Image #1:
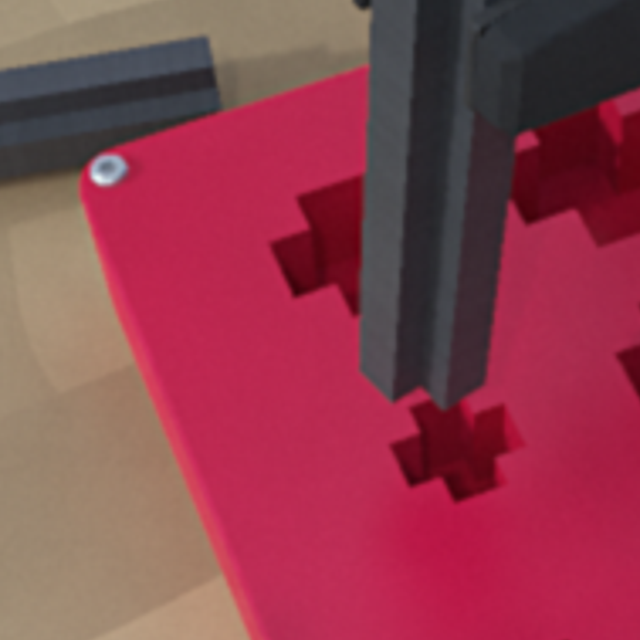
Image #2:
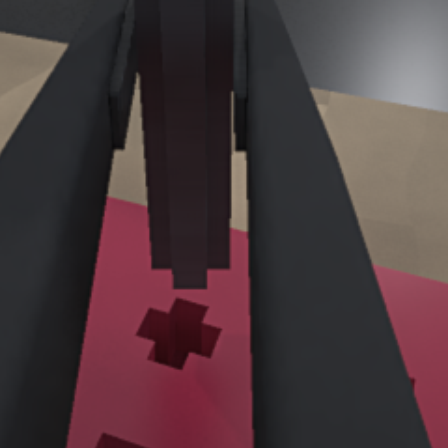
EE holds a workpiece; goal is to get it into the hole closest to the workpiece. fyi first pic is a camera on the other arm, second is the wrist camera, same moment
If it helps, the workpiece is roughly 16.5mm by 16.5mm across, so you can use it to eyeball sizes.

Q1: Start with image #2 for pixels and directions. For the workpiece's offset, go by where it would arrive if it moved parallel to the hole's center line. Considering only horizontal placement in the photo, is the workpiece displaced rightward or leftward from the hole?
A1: It's displaced rightward.
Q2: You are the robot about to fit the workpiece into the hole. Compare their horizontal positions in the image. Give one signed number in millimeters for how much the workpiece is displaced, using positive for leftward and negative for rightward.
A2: -3 mm
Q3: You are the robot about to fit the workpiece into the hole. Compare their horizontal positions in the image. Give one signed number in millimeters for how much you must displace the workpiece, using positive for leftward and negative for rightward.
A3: +3 mm
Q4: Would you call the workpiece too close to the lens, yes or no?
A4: No
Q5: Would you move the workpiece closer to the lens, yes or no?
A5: Yes
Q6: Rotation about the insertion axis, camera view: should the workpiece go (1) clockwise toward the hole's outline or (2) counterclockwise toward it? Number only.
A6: 1
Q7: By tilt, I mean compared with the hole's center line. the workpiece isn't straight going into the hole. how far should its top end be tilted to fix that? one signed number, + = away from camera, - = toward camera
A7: +6°
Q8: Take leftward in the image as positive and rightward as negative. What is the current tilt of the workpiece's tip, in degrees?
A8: -2°
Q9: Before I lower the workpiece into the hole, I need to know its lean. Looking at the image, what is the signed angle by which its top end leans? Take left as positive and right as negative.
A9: 2°
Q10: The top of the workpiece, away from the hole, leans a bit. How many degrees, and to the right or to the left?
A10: 2° to the left
